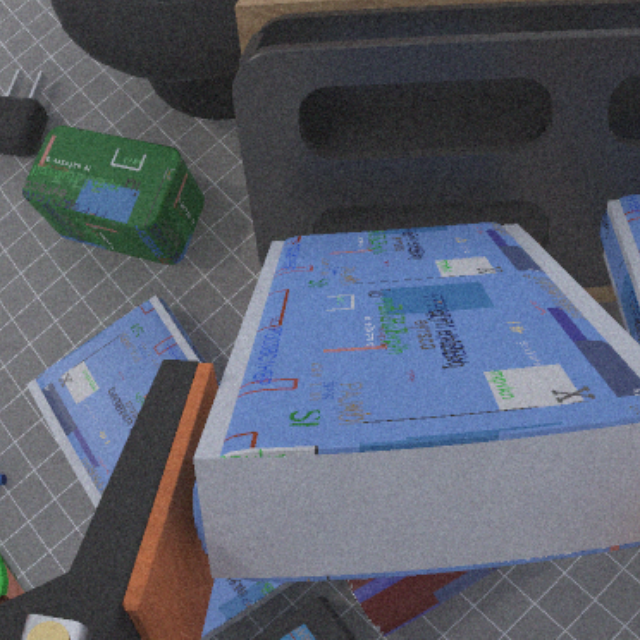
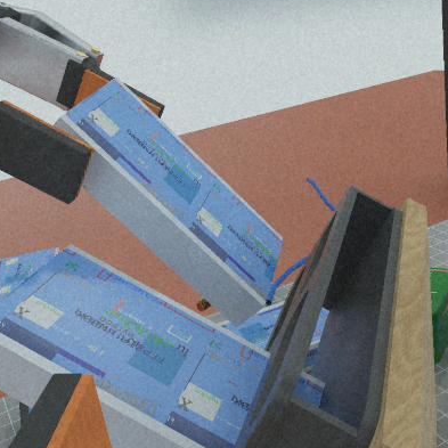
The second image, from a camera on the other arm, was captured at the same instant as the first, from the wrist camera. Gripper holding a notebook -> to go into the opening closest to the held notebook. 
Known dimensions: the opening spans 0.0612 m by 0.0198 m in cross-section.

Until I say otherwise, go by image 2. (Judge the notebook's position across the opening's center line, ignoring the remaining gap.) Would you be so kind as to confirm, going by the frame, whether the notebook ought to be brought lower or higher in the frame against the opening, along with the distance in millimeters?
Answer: Lower, 6.3 mm
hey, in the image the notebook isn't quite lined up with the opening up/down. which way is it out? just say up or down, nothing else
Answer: up
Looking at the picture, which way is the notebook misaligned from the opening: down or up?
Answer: Up
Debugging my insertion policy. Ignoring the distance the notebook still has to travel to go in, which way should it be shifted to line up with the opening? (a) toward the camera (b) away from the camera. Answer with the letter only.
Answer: a
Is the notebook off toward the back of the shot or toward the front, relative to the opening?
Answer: Toward the back
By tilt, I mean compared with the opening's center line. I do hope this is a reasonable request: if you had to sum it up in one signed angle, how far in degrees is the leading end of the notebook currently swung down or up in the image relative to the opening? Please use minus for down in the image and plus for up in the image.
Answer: -14°
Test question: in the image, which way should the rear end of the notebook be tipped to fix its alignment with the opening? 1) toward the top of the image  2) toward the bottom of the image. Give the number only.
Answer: 2
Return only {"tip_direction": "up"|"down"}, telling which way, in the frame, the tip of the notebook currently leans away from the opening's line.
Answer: {"tip_direction": "down"}
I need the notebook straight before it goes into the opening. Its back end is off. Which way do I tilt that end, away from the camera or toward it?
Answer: Away from the camera.
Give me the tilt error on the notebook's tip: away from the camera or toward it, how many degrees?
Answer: Away from the camera, 17°
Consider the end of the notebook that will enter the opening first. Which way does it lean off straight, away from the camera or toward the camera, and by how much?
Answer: Away from the camera, 17°
